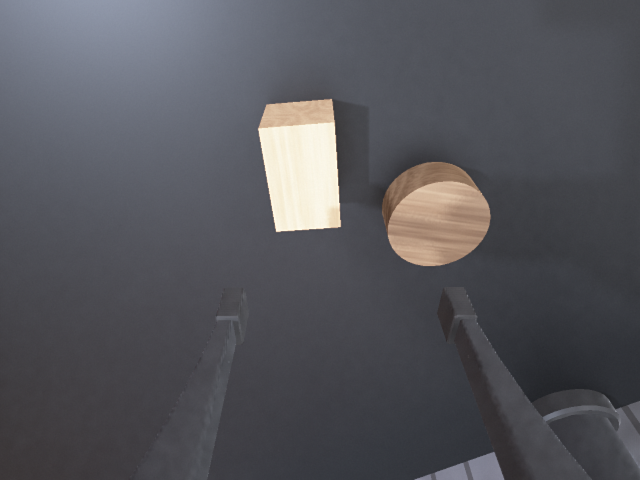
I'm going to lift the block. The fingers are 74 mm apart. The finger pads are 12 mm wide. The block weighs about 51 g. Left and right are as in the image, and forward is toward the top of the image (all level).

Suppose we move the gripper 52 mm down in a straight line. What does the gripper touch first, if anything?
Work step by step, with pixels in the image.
Path of the gripper's tip: [343, 301] to [337, 226]
Height above the table: 114 mm to 62 mm
Nothing is in the way.
Answer: Nothing
